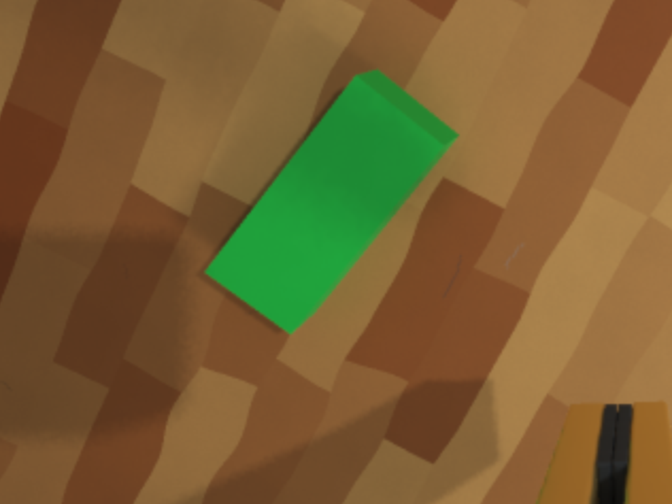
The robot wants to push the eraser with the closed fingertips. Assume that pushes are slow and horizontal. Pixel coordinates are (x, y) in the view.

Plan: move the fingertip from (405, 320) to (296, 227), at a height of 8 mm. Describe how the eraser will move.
It slides, and turns clockwise by about 45° (seen from above).
